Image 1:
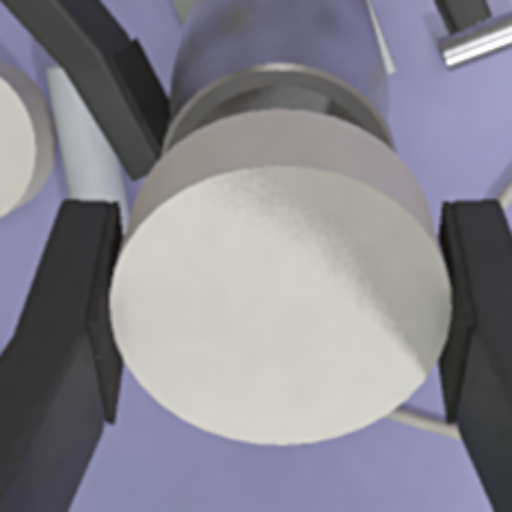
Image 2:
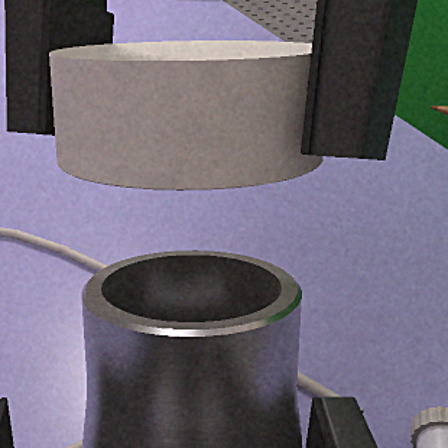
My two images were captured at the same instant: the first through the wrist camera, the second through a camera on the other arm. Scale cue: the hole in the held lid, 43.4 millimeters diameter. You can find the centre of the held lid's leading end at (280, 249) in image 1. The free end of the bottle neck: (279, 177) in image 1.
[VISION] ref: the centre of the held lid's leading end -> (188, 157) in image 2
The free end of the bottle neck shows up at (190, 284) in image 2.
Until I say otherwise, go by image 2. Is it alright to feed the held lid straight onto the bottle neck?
Yes. It's lined up and straight, so slide it straight on.
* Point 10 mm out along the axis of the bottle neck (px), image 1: (279, 203)
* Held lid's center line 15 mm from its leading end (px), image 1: (280, 302)
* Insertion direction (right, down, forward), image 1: [0.00, -0.32, 0.95]
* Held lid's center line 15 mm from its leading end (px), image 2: (188, 73)
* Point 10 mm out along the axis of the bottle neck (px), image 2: (190, 235)
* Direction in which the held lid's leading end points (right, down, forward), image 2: [0.02, 0.93, 0.36]
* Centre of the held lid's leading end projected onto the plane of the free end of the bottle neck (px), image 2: (189, 284)
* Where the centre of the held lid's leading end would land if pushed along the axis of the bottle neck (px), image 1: (280, 177)

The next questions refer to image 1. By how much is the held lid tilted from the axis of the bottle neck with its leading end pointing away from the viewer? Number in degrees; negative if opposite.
0

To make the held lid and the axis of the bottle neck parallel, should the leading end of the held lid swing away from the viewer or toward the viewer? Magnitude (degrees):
0°
